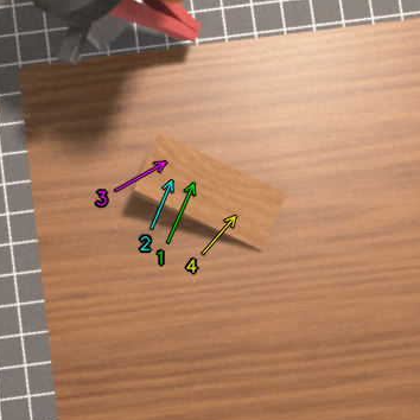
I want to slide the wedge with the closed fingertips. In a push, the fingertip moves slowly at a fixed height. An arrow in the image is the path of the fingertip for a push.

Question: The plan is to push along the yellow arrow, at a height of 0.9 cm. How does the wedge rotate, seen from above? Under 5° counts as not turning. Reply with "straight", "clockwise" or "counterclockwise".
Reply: counterclockwise
